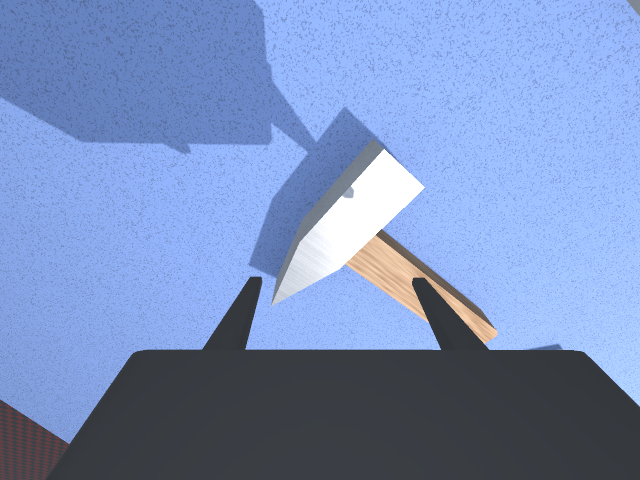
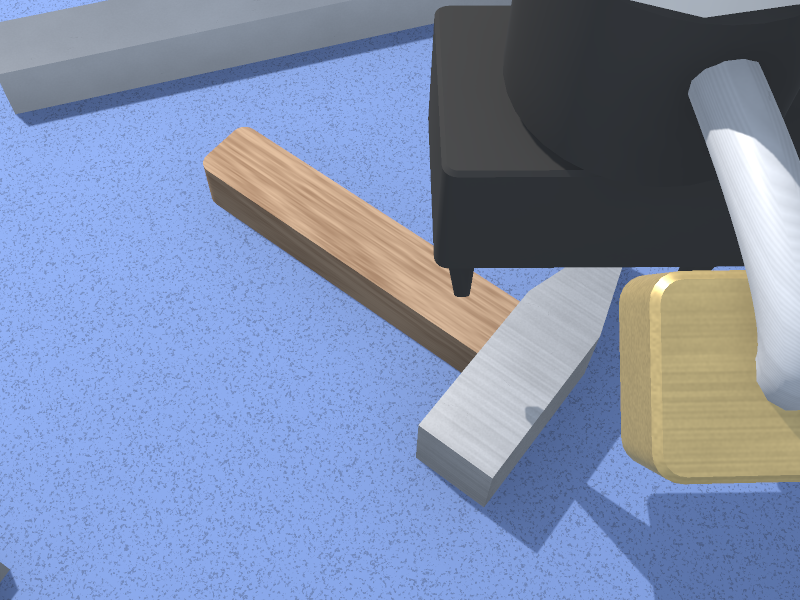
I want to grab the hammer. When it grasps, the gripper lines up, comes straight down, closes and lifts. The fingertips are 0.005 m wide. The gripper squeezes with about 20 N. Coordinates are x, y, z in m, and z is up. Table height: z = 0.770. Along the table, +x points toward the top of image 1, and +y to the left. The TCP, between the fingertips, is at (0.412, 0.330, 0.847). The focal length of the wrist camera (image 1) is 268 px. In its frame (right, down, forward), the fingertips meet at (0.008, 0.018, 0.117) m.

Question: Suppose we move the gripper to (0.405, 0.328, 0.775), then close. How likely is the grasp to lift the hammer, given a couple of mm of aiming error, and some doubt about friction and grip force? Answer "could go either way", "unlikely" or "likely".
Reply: could go either way
